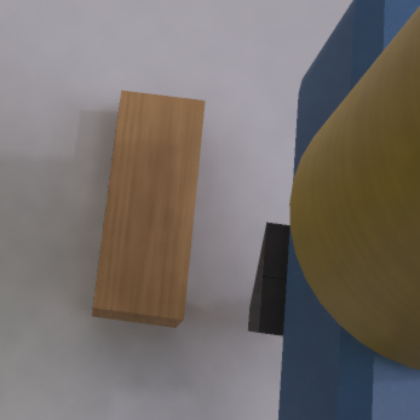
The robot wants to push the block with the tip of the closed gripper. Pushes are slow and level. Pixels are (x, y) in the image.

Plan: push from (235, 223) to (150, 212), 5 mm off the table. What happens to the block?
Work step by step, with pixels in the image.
In the image, it goes mostly left.
The center of mass is at (148, 208).
The push's line passes through the center of mass.
Pushing left, through the center of mass, slides it with almost no turn.
Answer: It slides along with almost no turn.
